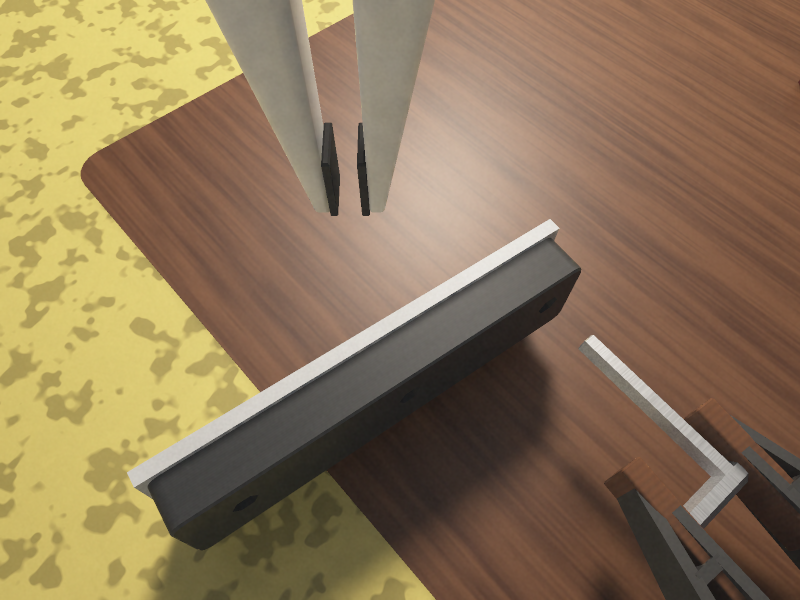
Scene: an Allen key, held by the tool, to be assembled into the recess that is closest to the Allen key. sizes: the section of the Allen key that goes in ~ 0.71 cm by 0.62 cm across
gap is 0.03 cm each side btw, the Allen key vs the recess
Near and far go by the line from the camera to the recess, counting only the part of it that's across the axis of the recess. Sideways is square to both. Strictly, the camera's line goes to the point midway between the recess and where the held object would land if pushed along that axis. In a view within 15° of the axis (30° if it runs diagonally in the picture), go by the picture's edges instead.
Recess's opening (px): x=547, y=305
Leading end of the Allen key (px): x=585, y=341
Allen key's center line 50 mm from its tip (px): x=721, y=471
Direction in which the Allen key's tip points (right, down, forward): [-0.63, -0.68, 0.38]
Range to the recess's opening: 19.6 cm
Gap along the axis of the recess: 0.0163 m
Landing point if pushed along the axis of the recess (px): x=549, y=303
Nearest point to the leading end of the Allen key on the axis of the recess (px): x=583, y=343
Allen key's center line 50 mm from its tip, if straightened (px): x=713, y=478

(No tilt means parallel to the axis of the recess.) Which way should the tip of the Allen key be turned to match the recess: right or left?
Right

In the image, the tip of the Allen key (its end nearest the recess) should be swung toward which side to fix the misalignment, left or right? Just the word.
right

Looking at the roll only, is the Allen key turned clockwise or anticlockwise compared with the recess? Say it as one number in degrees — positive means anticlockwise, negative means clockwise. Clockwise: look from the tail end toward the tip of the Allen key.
0

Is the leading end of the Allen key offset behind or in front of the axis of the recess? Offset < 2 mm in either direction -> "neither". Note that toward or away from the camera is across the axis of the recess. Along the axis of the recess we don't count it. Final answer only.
neither

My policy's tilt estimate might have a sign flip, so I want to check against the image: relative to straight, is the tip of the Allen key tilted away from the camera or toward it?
The tip is tilted toward the camera.

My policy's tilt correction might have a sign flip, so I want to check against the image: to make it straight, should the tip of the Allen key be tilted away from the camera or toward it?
The tip should be tilted away from the camera.
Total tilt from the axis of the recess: 4°
